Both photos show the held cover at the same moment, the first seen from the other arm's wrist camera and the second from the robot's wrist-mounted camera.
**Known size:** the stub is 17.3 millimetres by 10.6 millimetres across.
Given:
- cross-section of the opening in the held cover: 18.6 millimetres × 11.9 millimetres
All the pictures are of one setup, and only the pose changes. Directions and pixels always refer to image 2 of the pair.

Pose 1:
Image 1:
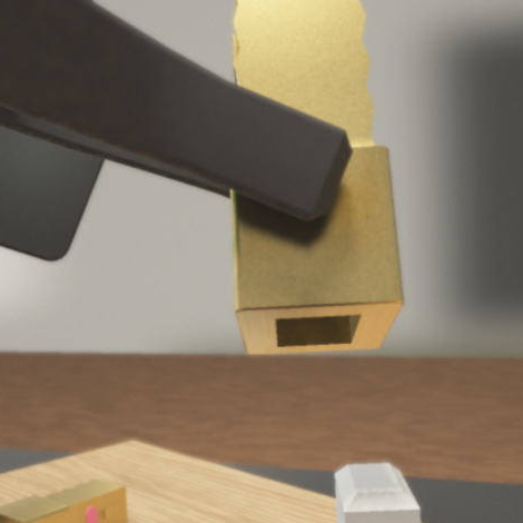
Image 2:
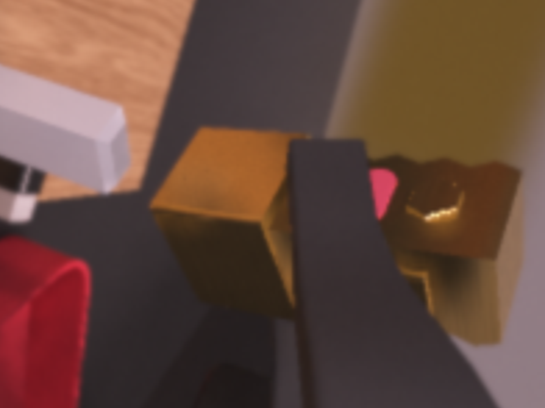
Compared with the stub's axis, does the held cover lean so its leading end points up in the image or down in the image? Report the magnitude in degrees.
down, 11°
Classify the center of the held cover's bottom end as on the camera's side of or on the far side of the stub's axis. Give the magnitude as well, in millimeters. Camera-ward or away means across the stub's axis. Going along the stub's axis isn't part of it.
camera's side, 4 mm
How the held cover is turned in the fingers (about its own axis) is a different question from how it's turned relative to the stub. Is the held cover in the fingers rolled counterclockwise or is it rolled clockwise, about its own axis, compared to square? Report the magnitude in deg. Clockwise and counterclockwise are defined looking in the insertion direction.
0°
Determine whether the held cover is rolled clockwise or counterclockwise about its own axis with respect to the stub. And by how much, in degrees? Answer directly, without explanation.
0°
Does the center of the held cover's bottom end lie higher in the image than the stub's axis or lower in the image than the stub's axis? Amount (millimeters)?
lower, 7 mm
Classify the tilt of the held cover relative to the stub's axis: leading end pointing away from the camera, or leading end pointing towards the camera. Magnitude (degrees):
away, 17°

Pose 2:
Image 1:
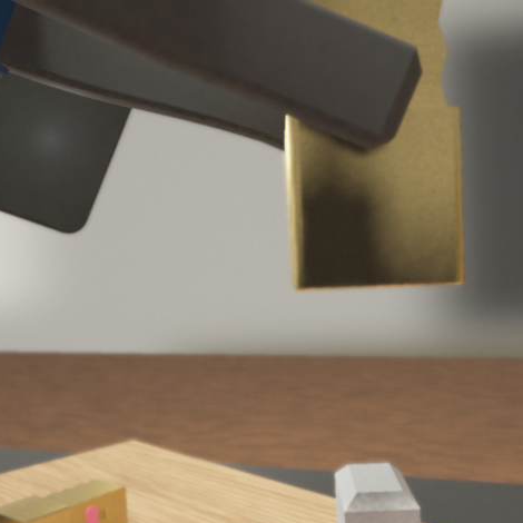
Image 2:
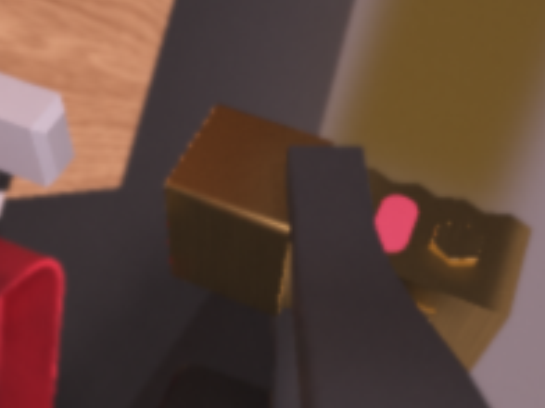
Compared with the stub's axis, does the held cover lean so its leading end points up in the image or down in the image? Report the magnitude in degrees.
0°
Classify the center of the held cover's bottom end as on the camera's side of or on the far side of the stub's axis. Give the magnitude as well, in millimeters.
0 mm
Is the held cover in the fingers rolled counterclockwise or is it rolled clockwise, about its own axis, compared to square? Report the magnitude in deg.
0°
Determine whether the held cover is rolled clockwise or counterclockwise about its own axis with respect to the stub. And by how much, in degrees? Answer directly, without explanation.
0°
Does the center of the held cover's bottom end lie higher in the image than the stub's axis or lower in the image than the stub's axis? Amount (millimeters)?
0 mm
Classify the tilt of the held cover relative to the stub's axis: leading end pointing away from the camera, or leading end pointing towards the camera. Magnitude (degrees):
0°

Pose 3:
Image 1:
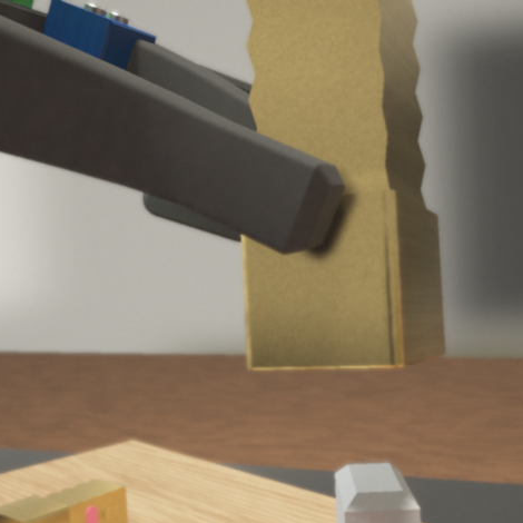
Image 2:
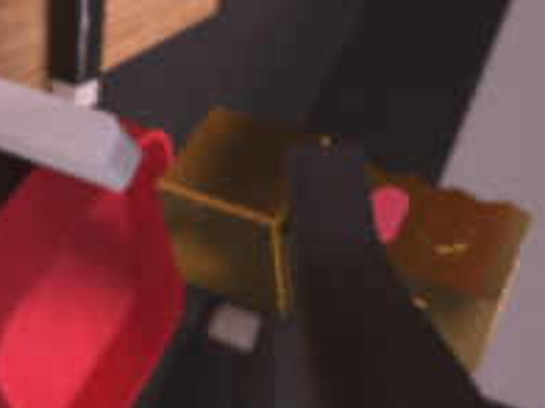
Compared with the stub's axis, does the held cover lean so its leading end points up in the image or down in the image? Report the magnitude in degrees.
down, 1°
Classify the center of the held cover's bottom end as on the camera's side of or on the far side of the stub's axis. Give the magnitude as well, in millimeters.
camera's side, 1 mm
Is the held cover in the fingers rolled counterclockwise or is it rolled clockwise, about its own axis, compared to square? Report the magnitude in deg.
0°
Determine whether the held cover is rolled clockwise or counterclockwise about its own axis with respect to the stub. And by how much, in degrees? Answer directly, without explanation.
clockwise, 24°
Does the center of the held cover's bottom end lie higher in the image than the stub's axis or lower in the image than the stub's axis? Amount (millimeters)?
lower, 2 mm
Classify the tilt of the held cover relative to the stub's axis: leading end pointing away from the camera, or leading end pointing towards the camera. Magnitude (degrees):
away, 6°

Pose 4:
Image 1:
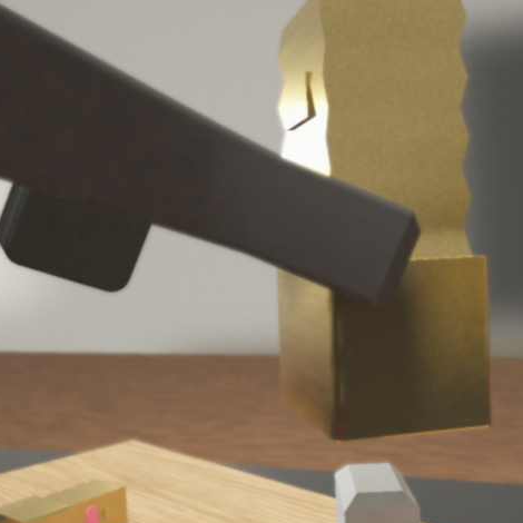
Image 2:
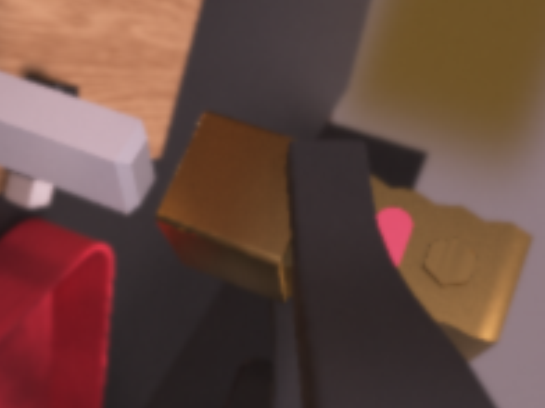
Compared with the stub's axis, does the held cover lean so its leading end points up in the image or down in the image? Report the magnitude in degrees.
0°
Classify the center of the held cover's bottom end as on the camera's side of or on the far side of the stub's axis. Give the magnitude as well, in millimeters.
far side, 2 mm
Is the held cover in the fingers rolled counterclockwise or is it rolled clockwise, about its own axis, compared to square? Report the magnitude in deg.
counterclockwise, 19°
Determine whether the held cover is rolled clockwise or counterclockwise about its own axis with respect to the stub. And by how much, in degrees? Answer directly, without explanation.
counterclockwise, 14°
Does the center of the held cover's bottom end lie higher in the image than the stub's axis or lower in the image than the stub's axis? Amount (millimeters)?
0 mm
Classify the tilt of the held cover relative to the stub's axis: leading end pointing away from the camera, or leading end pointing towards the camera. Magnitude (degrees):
0°

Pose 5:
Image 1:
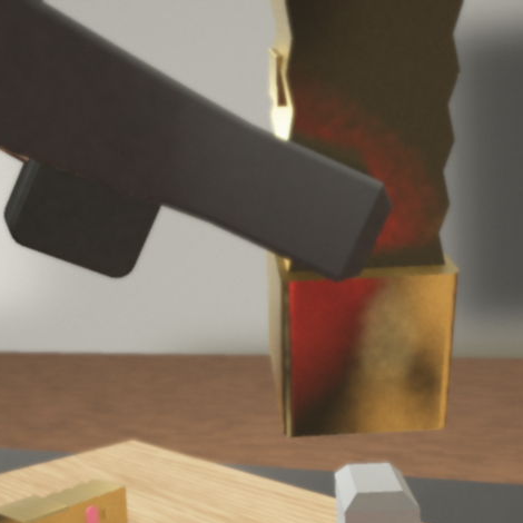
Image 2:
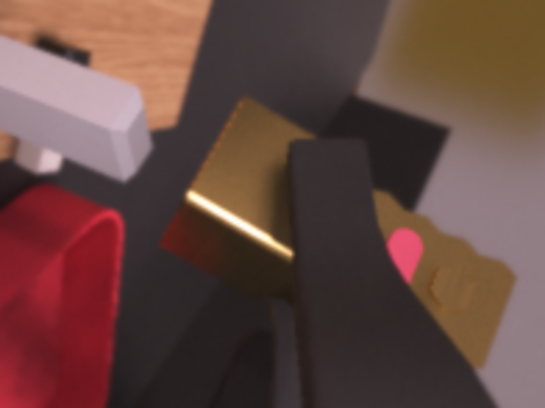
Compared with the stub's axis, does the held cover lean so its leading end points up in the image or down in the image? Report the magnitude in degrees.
up, 8°
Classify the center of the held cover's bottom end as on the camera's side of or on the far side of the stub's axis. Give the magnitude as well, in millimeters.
camera's side, 3 mm
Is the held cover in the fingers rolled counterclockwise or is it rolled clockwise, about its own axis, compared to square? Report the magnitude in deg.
counterclockwise, 12°
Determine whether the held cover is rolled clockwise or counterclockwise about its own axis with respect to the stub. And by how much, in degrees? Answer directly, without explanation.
counterclockwise, 4°
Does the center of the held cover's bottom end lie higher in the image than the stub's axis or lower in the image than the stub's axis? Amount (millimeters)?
lower, 2 mm
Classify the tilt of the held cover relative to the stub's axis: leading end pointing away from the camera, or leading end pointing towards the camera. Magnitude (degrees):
towards, 17°

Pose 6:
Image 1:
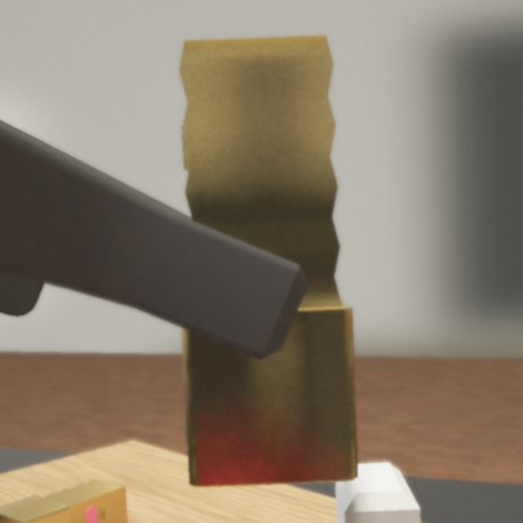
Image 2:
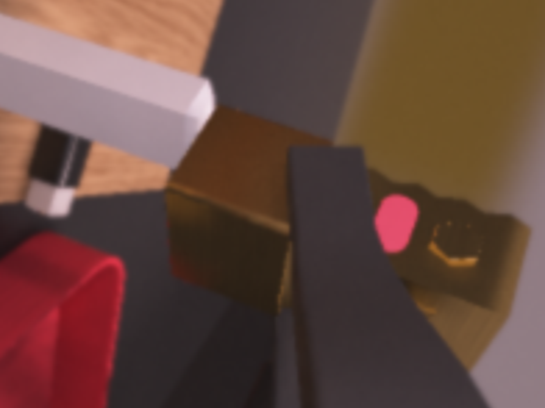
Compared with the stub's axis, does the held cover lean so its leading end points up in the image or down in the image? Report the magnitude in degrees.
0°
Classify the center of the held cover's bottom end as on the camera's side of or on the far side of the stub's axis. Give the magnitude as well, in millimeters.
camera's side, 9 mm
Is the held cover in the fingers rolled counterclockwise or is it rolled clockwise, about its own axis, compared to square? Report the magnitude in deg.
0°
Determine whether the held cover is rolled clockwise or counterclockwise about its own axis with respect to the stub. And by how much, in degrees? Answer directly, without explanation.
counterclockwise, 1°
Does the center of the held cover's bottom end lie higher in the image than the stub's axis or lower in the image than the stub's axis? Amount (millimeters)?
lower, 12 mm
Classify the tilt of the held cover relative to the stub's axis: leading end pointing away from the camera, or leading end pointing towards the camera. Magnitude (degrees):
0°
